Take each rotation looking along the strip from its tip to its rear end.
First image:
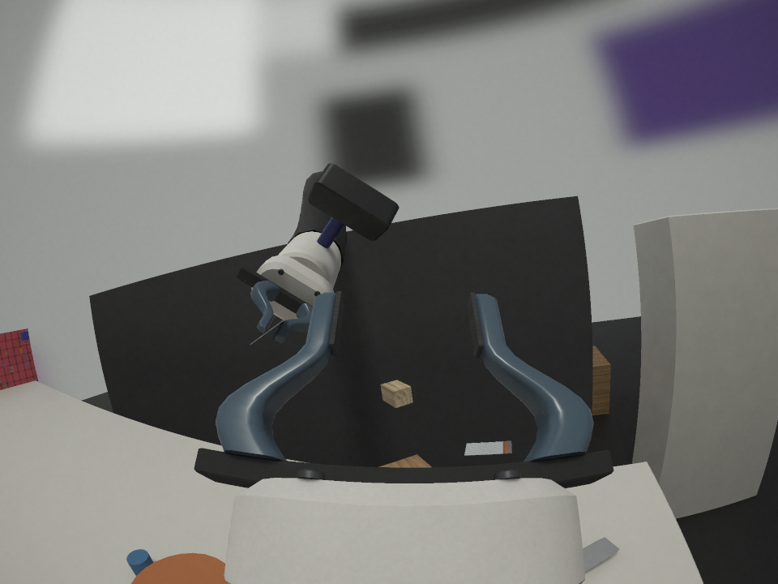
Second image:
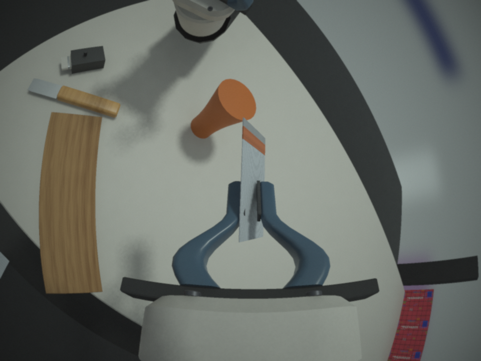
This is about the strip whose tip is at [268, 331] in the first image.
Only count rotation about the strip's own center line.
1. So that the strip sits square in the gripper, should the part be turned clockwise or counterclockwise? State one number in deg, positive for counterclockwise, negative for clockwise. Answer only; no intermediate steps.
24

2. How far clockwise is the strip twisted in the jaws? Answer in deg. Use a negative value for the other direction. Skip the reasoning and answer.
24
